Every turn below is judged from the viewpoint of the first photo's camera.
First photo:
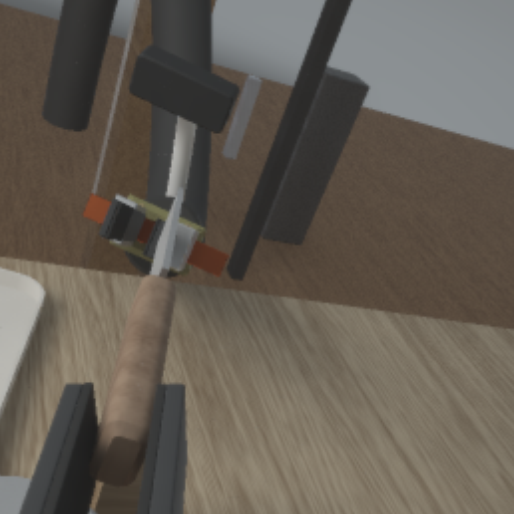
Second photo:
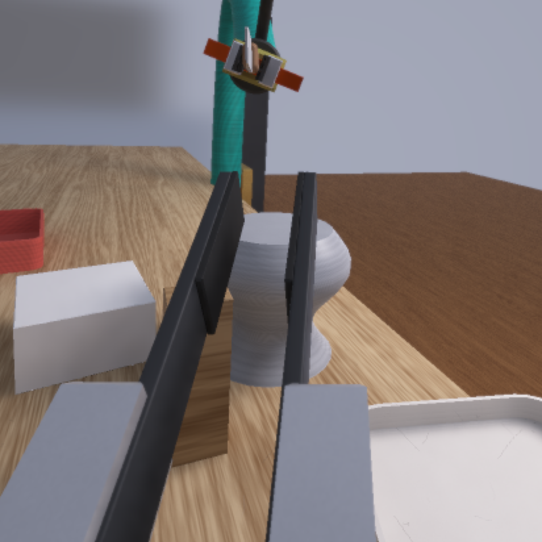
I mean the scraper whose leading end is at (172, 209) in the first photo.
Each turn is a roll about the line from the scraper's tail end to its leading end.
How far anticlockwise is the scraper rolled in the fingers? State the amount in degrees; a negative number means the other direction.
-22
